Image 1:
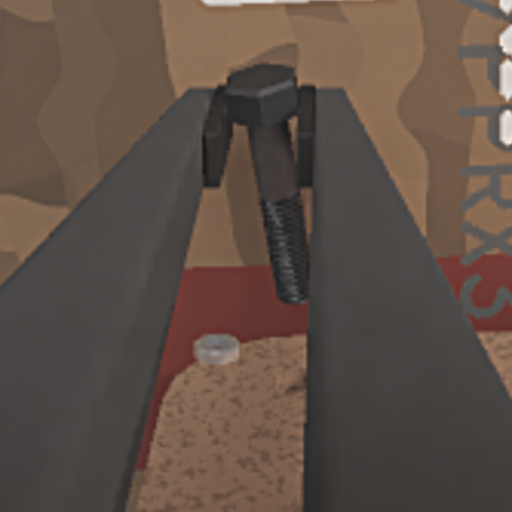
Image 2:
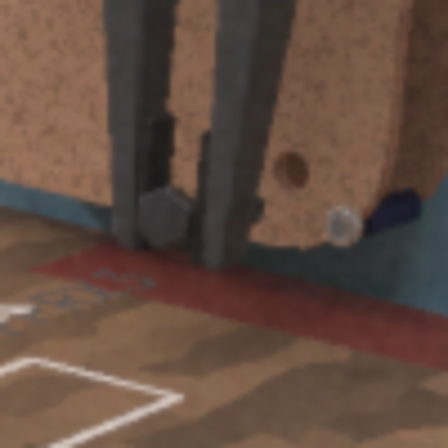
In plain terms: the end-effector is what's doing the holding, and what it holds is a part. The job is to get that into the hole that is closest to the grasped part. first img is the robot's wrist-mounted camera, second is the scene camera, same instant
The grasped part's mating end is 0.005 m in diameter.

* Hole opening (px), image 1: x=294, y=378
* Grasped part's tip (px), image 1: x=296, y=294
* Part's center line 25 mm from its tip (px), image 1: x=265, y=112
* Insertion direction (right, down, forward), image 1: [0.00, 0.98, 0.18]
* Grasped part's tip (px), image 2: x=250, y=208
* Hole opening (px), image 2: x=290, y=171
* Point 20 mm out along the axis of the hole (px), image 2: x=214, y=194
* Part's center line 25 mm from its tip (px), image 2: x=174, y=217
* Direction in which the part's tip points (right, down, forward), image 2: [0.47, -0.10, 0.88]
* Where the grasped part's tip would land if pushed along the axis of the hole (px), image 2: x=286, y=197
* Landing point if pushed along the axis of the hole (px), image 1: x=297, y=363
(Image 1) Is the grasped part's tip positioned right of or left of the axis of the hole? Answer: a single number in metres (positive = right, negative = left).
0.0004
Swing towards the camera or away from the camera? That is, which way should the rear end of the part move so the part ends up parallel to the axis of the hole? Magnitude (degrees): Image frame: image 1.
Away, 8°
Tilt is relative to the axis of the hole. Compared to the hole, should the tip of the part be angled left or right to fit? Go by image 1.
Left.
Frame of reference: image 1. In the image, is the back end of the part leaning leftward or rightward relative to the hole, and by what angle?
Leftward, 8°
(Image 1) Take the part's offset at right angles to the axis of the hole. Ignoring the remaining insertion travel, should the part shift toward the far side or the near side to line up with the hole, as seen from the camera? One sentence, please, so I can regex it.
It should shift toward the near side.
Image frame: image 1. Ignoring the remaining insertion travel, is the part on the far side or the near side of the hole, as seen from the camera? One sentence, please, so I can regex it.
It is on the far side.
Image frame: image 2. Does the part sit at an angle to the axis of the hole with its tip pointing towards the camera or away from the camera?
Away
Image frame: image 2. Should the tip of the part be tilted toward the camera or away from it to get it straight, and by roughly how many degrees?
Toward the camera, 11°
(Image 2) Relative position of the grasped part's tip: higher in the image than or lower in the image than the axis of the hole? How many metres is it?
Lower, 0.0034 m
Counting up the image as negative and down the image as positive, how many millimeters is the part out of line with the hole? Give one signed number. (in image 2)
+3.4 mm
